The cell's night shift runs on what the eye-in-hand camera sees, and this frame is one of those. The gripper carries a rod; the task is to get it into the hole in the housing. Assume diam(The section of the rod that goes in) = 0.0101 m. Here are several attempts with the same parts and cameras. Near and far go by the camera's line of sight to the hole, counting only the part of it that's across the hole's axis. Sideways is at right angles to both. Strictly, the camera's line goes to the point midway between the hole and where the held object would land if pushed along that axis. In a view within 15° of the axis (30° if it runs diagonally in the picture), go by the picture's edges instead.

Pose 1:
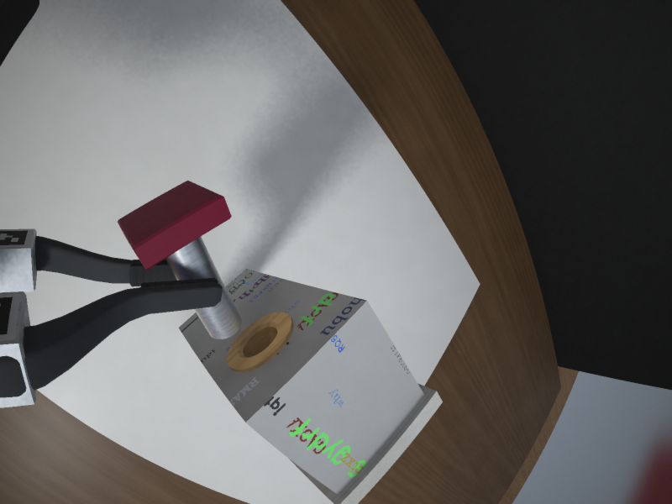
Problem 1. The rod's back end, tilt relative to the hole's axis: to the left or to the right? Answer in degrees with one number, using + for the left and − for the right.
-8
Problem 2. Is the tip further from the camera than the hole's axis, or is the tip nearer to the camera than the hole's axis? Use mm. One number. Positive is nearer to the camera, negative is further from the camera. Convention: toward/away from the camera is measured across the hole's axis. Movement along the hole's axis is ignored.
0.5
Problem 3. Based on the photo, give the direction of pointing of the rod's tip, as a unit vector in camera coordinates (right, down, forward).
[0.19, 0.80, 0.57]

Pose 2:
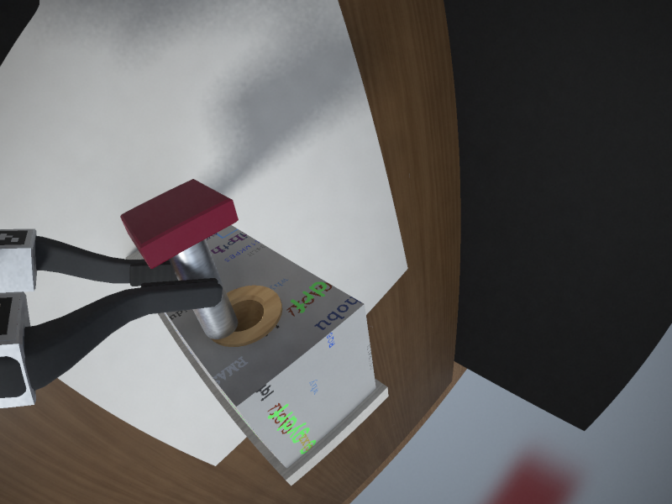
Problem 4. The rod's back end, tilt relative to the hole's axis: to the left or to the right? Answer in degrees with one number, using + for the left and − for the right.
-2
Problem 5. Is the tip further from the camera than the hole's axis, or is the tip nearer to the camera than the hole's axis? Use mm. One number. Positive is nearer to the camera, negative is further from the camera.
1.4
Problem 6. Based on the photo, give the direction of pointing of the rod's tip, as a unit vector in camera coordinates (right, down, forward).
[0.11, 0.81, 0.58]

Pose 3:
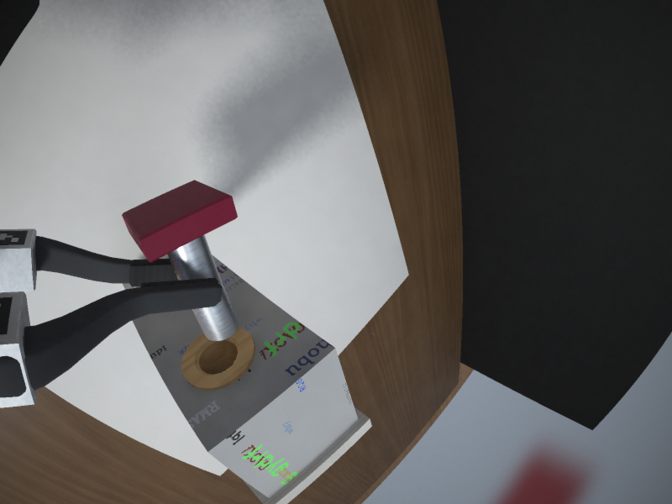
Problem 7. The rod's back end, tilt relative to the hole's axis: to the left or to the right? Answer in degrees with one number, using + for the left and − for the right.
-5
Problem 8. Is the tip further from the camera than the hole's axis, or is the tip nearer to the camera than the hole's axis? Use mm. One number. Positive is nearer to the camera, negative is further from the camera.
0.0
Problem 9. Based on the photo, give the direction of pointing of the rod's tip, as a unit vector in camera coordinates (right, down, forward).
[0.13, 0.84, 0.53]

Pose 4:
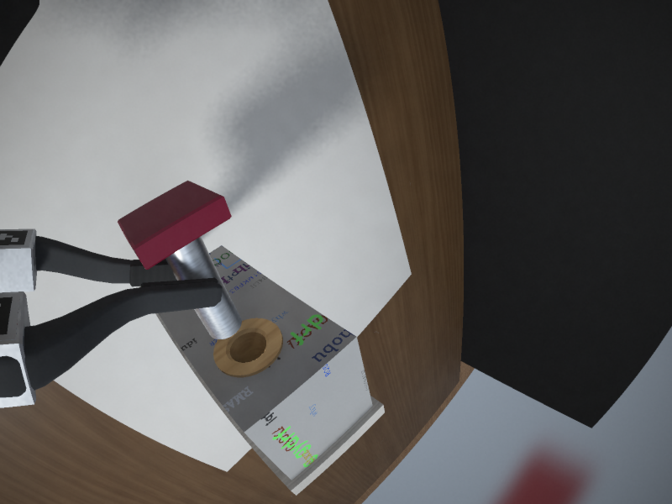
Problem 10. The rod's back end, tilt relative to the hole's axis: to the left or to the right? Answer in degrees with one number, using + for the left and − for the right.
0
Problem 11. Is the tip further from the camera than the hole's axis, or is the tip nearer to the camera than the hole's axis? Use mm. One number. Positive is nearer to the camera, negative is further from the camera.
4.3
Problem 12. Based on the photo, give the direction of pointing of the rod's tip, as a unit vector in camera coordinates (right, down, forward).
[0.19, 0.80, 0.57]

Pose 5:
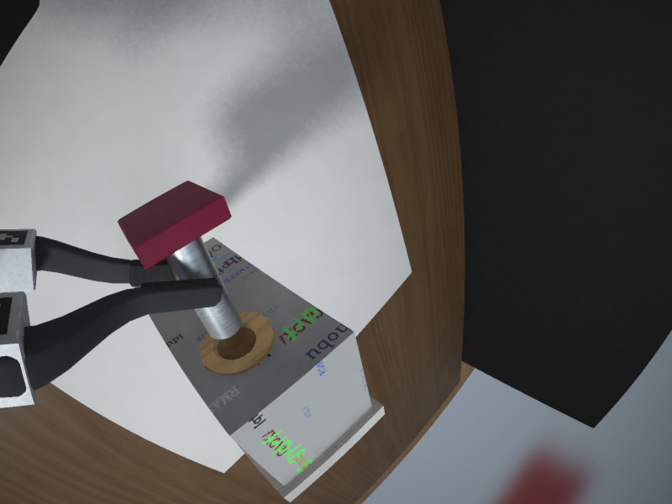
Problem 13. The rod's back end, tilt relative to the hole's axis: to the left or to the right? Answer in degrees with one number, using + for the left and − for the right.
0
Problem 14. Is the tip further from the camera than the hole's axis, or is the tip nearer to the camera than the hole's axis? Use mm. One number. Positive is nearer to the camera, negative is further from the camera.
0.2
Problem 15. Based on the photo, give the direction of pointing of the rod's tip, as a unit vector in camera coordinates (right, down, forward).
[0.19, 0.80, 0.57]

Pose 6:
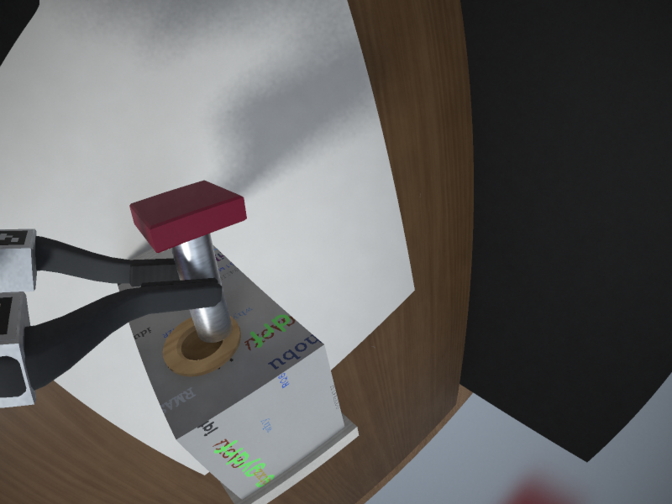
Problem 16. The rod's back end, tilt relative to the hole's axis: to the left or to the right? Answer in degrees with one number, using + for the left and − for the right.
-7
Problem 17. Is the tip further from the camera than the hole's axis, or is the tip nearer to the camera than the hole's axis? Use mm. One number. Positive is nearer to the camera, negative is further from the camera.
0.0
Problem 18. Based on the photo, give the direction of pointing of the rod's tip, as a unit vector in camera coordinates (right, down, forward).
[0.04, 0.88, 0.47]

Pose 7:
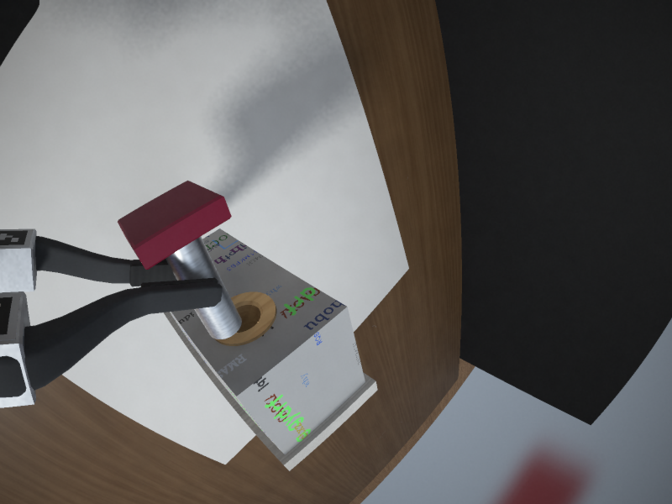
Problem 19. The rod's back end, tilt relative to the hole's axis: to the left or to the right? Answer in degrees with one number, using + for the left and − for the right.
0
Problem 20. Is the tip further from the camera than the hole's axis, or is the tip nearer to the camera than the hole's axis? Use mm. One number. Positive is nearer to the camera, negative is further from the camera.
12.9
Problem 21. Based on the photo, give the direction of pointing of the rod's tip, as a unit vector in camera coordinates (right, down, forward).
[0.19, 0.80, 0.57]

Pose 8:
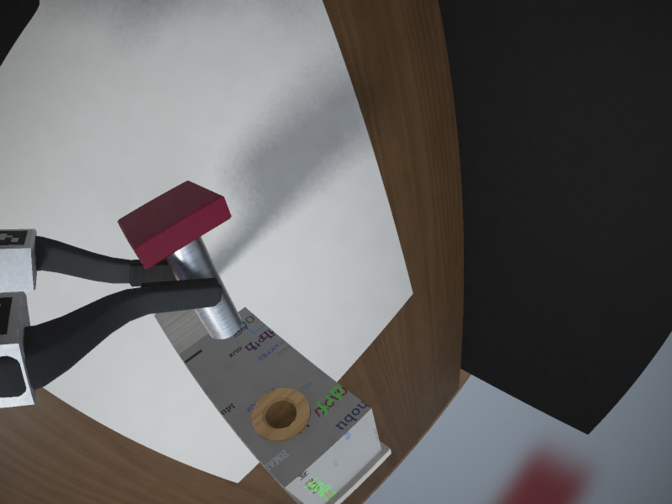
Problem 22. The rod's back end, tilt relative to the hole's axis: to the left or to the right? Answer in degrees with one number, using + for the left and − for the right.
0
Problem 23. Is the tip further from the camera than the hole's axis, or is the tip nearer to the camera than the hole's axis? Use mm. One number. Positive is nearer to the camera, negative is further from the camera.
0.0
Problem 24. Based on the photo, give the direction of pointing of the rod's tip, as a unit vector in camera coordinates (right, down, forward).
[0.19, 0.80, 0.57]
